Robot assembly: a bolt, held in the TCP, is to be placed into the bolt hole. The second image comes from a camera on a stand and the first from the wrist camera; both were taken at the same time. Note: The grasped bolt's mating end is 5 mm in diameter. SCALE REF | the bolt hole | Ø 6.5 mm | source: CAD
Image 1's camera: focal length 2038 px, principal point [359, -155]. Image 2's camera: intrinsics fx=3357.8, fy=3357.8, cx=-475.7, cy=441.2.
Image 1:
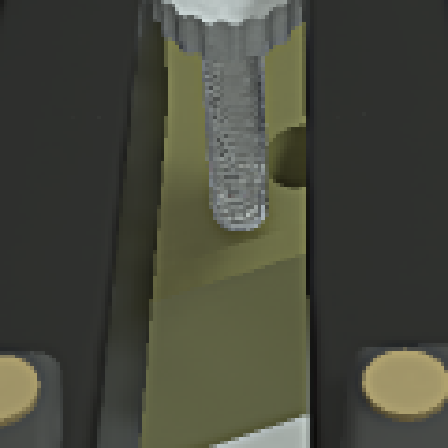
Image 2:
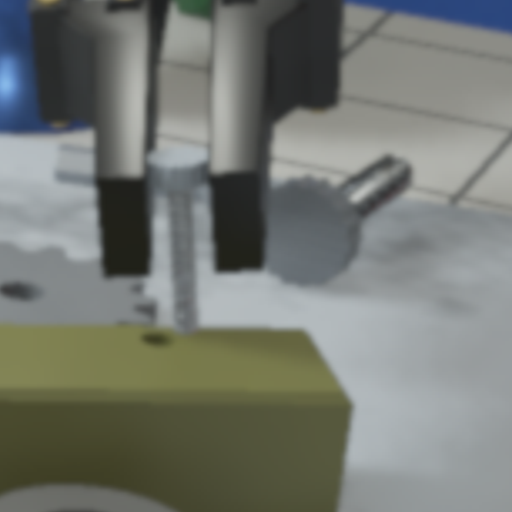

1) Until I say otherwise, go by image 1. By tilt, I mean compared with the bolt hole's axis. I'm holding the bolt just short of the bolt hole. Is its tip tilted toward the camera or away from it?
Away from the camera.
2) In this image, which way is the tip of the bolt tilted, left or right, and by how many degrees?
Left, 9 degrees
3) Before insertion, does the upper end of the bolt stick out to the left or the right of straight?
right
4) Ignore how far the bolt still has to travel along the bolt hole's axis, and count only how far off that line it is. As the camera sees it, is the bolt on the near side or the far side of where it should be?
the near side
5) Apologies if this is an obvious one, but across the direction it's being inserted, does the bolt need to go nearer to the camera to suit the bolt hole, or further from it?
further
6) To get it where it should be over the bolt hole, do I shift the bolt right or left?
right
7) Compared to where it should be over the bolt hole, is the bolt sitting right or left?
left
